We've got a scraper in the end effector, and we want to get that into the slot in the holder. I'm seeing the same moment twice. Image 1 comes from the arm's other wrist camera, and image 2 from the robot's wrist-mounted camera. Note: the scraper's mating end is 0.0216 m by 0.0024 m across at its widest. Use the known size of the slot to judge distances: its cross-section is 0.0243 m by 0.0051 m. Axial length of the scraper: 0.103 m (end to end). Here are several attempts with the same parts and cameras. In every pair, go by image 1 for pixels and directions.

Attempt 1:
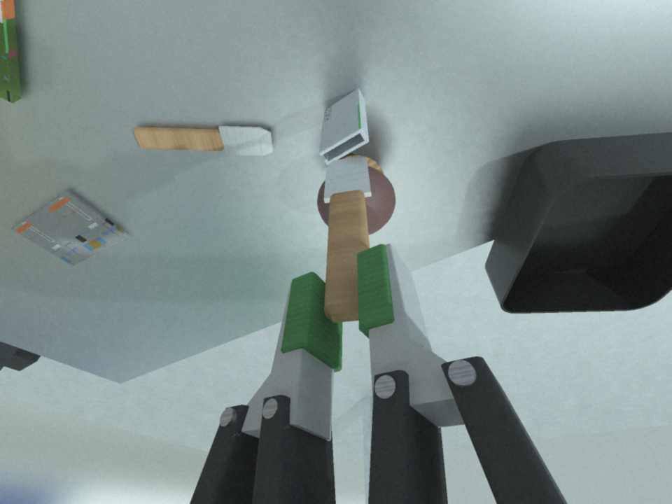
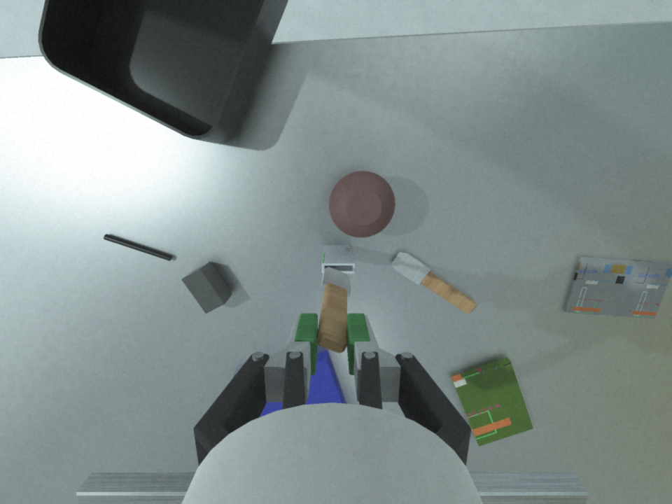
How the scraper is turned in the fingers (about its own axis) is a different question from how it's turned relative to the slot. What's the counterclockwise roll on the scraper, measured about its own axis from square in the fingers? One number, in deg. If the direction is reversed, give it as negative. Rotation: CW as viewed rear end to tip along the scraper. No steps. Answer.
-22

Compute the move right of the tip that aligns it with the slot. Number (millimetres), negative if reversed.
-1.9

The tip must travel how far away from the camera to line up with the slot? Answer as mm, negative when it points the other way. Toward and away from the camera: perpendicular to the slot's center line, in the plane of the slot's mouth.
-0.9

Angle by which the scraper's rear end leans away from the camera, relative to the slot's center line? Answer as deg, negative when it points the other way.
-3

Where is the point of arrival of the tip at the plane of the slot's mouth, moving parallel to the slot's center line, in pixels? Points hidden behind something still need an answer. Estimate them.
(346, 149)

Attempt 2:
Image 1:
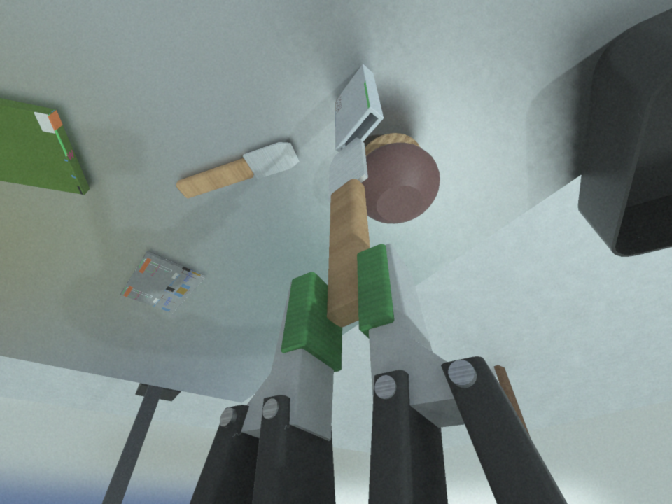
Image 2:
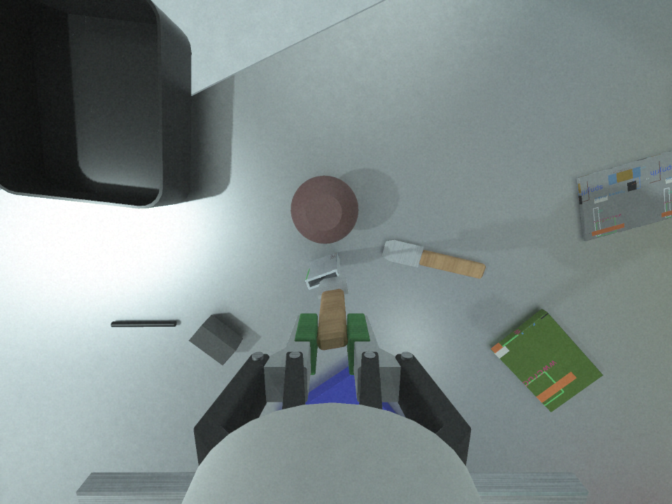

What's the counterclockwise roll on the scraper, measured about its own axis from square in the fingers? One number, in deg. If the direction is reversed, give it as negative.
11

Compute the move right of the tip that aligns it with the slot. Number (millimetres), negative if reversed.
6.9

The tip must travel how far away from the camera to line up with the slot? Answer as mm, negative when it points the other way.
-5.7

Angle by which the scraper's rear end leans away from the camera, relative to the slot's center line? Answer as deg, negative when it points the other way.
0

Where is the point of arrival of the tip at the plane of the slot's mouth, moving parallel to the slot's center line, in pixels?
(346, 146)

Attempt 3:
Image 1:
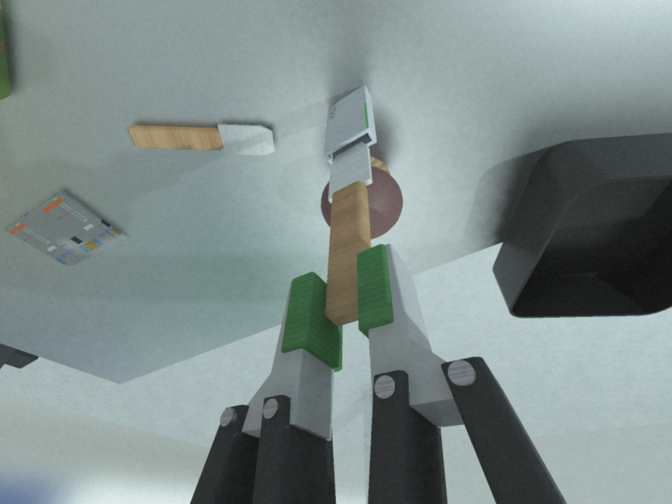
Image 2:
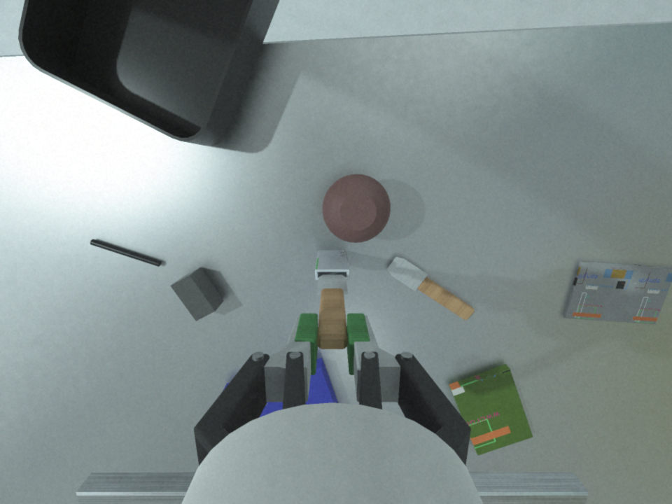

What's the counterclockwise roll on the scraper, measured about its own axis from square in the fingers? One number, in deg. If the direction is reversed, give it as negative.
0

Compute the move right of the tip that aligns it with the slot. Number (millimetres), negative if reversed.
0.0

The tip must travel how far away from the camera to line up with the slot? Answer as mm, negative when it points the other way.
0.0

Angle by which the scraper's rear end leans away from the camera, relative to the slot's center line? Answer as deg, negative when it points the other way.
0

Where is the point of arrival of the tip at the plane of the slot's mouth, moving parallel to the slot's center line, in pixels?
(349, 148)

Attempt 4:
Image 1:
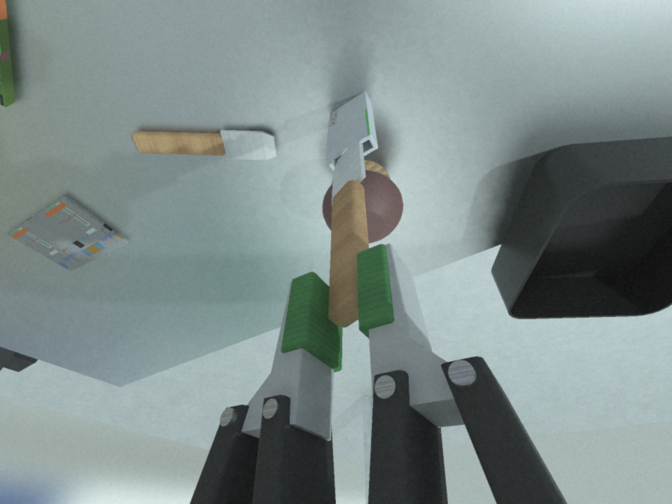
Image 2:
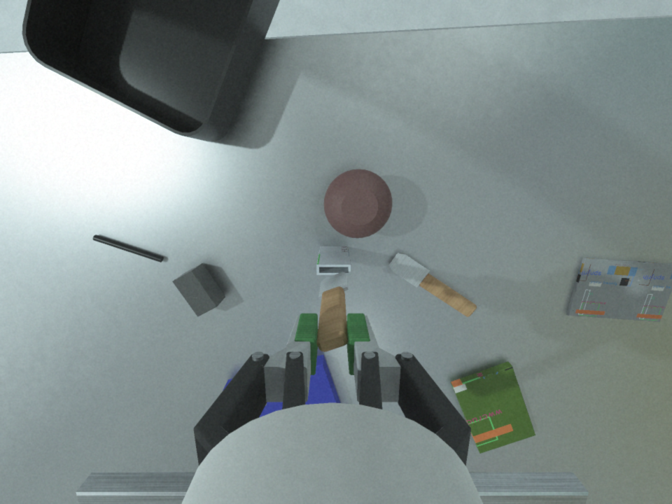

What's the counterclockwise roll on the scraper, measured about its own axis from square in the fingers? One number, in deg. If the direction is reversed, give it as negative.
21

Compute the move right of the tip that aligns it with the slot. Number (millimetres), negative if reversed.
2.2

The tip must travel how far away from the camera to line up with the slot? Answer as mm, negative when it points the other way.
3.5

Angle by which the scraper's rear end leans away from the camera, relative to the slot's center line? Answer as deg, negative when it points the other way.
0

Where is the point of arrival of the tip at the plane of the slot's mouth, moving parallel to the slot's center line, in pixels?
(347, 148)

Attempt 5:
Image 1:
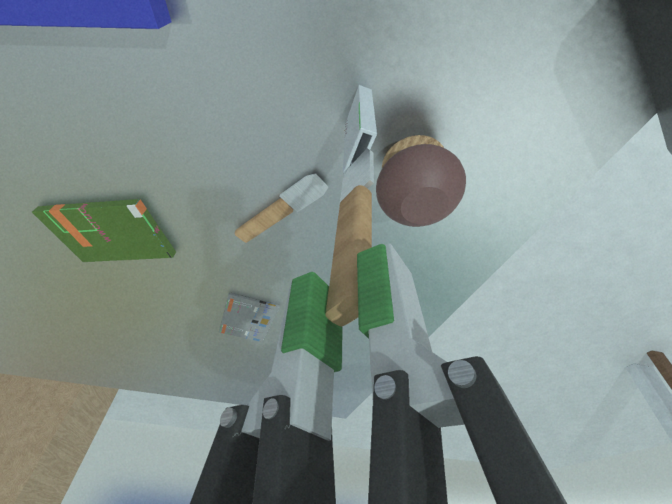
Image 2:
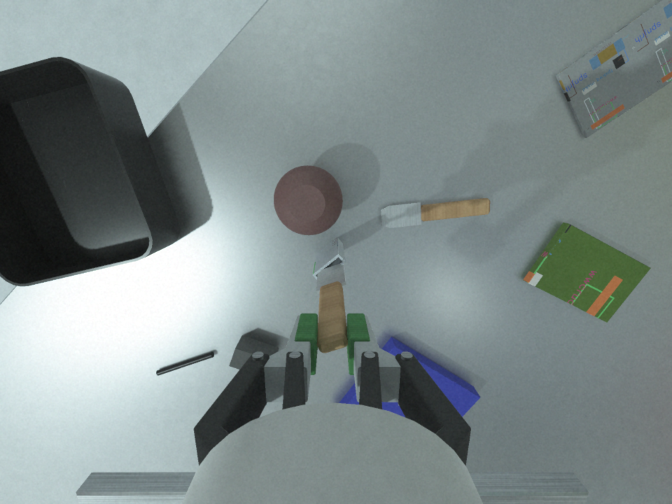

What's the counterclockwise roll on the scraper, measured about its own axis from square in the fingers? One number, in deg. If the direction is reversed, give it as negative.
20

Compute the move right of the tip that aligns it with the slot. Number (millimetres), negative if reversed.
0.6

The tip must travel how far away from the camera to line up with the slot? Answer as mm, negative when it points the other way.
-1.9

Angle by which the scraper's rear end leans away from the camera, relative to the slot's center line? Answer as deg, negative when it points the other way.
-4

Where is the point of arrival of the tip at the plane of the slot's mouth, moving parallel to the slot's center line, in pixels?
(358, 158)

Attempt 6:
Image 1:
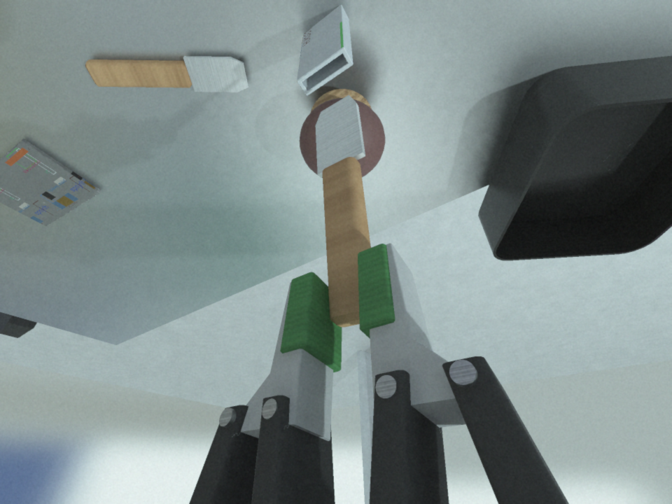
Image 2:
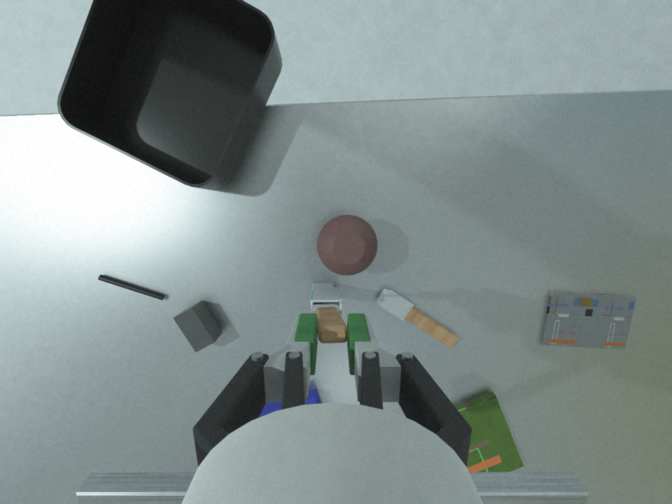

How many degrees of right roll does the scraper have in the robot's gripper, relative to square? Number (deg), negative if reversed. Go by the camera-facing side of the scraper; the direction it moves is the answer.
-1

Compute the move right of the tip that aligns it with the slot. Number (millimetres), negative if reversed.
-5.4

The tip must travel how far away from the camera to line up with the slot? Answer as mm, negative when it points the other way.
-4.5

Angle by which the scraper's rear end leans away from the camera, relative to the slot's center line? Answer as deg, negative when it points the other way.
9

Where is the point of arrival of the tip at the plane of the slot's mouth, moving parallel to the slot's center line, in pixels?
(334, 82)
